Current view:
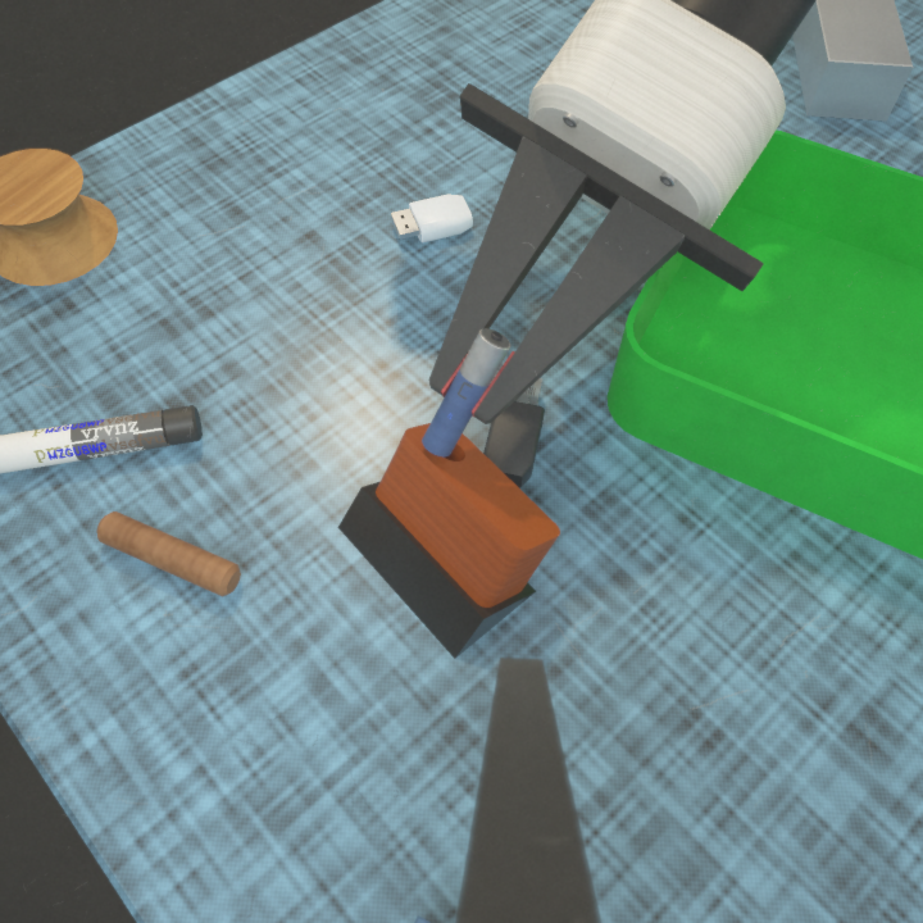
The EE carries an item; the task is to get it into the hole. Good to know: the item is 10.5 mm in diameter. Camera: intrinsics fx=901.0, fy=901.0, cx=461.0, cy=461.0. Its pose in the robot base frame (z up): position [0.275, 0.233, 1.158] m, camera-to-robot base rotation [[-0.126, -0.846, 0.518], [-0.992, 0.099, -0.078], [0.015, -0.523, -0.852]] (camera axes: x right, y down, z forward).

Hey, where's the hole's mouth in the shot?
(449, 450)

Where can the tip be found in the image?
(436, 446)

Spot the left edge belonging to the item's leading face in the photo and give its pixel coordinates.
(422, 439)

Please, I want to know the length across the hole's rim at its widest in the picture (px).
34

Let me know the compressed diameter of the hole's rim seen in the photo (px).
18

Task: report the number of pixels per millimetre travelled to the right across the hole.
3.0

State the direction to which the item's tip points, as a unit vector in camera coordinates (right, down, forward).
[-0.42, 0.74, 0.53]

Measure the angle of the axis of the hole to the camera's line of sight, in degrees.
57

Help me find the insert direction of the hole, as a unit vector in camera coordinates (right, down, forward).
[-0.41, 0.73, 0.54]

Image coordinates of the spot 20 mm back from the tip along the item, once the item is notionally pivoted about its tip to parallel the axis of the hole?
(461, 399)

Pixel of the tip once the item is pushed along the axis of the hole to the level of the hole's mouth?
(433, 452)

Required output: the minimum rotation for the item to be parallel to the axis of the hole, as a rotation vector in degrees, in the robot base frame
[-1, 0, 0]

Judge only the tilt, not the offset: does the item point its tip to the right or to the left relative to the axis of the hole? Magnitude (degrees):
1° left

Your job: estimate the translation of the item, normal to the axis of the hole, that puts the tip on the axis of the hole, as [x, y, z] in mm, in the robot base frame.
[2.8, -5.8, -3.9]

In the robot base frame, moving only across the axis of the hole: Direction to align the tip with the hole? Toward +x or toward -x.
+x

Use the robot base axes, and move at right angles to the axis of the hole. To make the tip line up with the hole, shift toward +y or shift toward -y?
-y

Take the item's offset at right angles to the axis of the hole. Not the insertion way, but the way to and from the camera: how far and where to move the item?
6 mm farther from the camera
